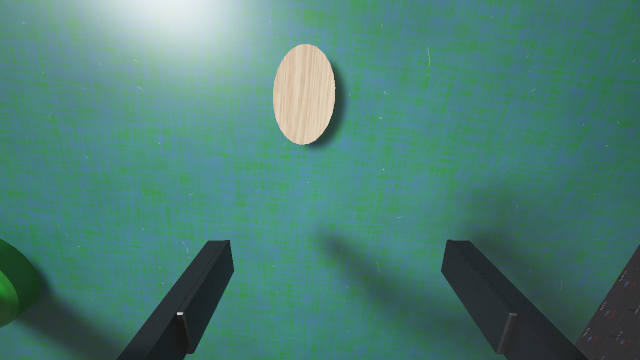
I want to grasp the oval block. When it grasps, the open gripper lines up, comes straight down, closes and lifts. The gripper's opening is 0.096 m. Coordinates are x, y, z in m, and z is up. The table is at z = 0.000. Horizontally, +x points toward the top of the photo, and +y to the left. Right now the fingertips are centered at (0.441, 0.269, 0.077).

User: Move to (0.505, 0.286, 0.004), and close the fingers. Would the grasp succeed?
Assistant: Yes

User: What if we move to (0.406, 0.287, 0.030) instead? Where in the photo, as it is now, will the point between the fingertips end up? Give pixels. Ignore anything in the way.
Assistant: (304, 255)

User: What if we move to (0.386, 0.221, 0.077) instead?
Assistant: (425, 342)

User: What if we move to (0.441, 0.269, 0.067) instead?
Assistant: (336, 243)

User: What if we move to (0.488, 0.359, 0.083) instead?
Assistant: (97, 158)
